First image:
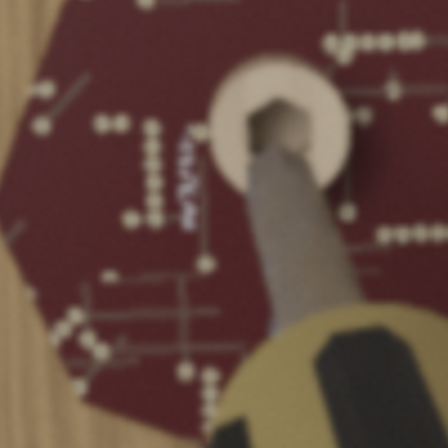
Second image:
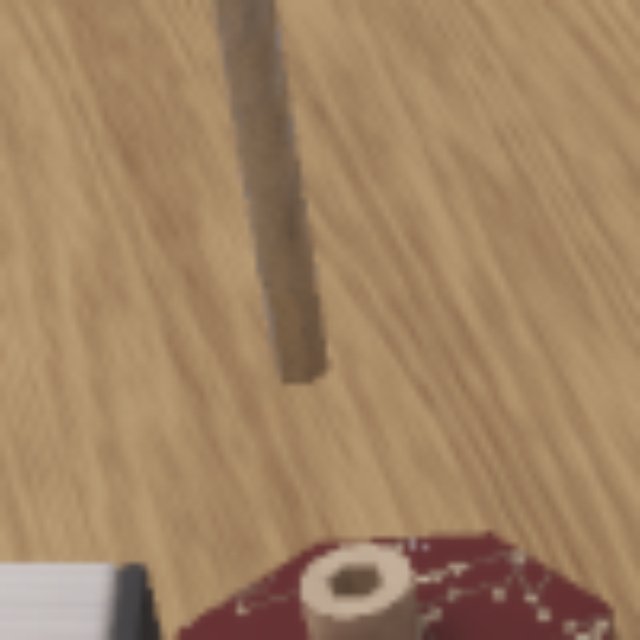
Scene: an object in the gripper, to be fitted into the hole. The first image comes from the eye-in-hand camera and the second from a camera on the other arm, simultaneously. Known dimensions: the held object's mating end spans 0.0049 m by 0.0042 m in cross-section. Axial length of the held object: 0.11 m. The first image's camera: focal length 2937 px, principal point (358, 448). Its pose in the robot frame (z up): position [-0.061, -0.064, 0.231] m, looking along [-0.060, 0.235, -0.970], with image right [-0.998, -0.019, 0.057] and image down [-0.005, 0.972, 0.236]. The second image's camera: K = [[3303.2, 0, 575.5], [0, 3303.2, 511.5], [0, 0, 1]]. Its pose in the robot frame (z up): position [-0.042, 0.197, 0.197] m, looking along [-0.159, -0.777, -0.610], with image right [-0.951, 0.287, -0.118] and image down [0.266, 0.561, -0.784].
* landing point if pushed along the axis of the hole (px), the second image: (346, 582)
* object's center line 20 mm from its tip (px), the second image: (272, 177)
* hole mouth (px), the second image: (355, 580)
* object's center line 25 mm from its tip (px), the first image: (304, 261)
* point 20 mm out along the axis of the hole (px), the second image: (319, 401)
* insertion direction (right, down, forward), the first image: [-0.06, -0.24, 0.97]
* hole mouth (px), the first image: (279, 133)
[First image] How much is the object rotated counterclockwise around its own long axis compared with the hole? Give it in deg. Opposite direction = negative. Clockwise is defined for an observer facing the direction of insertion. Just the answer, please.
0
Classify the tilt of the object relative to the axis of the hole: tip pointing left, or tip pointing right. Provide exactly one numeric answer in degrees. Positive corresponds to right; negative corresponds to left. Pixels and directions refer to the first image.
-2
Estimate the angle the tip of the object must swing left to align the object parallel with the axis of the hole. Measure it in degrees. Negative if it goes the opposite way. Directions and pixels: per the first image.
-2
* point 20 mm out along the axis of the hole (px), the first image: (289, 172)
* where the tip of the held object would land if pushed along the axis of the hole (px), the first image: (268, 132)
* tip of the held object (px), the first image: (278, 178)
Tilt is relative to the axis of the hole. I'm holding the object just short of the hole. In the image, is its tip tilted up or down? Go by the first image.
Up
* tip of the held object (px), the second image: (302, 371)
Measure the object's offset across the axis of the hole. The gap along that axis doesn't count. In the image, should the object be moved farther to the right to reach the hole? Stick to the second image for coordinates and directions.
Yes
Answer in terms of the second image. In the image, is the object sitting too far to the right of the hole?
No
